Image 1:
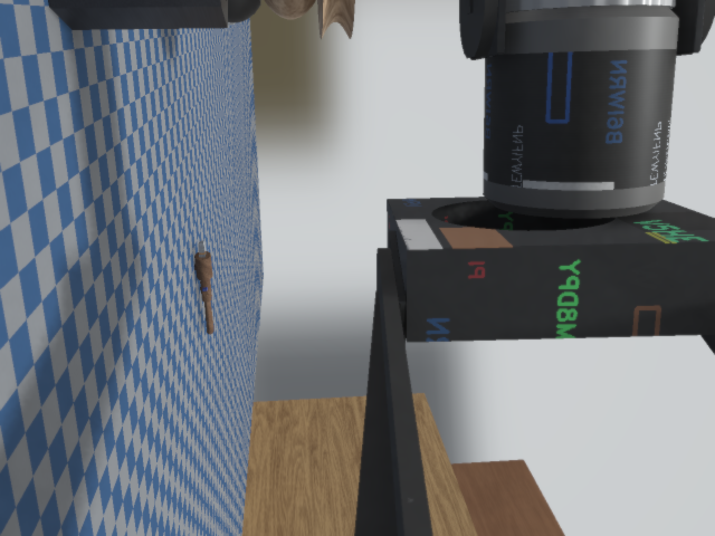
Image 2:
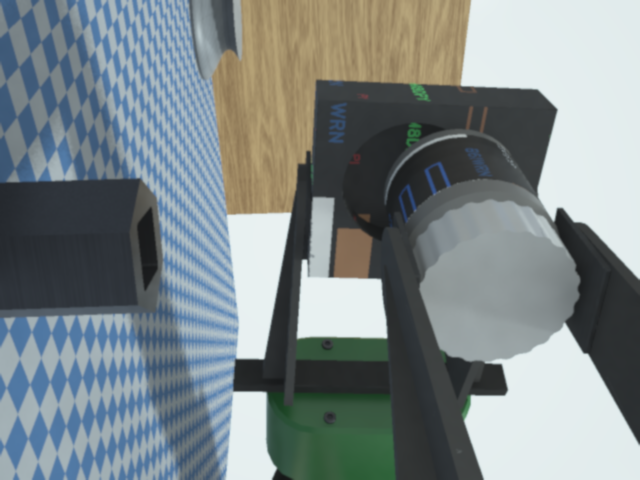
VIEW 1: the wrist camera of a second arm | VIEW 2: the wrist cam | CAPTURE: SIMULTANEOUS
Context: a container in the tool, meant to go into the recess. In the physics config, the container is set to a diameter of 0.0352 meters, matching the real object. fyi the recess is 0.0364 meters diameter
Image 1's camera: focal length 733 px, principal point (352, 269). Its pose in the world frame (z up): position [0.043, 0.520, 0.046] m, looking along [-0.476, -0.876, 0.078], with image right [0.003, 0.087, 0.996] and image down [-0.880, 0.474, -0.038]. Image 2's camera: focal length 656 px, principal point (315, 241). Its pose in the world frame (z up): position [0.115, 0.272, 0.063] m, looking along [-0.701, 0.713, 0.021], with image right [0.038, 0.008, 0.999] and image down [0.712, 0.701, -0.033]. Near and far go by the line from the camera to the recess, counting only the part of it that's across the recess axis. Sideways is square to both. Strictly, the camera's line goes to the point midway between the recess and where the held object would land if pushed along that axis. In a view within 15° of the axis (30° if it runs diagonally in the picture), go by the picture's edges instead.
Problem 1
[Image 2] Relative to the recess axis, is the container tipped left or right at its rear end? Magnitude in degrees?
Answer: Left, 0.9°
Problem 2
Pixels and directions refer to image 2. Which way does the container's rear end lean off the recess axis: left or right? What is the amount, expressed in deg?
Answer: Left, 0.9°
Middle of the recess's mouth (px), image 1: (521, 213)
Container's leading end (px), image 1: (570, 203)
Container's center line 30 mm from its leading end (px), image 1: (577, 50)
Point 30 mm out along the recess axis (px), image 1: (526, 60)
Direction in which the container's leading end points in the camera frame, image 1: [0.03, 0.96, 0.26]
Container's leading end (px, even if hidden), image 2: (449, 188)
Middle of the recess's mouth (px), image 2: (410, 187)
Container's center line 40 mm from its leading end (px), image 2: (485, 275)
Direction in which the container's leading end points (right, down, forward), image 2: [-0.02, -0.53, 0.84]
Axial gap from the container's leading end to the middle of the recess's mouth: 1.7 mm
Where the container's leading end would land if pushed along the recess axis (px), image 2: (448, 185)
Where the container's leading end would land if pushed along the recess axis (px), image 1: (569, 211)
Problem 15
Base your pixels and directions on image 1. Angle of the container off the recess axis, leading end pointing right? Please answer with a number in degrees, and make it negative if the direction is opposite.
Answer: 0.2
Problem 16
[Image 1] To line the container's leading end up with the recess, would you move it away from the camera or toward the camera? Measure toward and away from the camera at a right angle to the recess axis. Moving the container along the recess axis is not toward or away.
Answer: Toward
